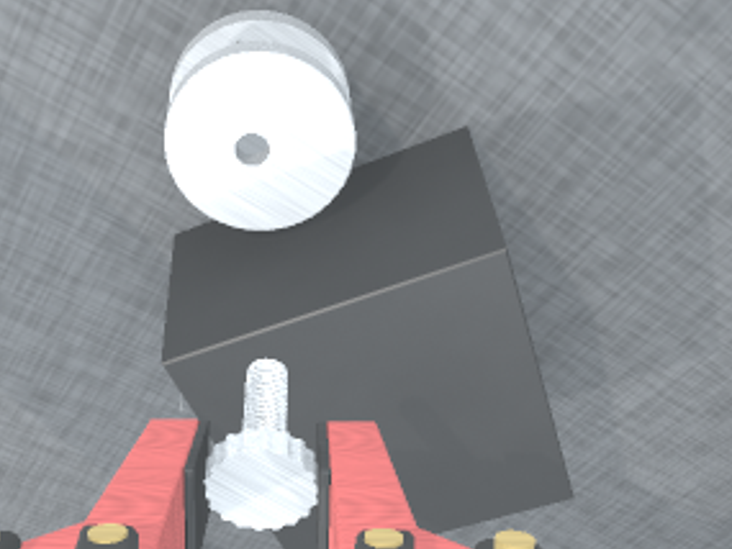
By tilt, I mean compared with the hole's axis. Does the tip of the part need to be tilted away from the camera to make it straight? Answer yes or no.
no

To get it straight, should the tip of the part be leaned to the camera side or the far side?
Lean it 2° to the camera side.

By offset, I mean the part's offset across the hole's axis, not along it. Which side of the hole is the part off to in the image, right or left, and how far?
Right, 3 mm

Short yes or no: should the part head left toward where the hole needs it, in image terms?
Yes

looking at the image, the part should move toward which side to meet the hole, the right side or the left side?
the left side

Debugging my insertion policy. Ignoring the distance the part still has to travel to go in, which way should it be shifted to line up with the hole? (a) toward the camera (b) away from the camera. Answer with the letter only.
a

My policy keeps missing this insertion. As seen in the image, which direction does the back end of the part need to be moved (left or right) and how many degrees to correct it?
Right, 2 degrees
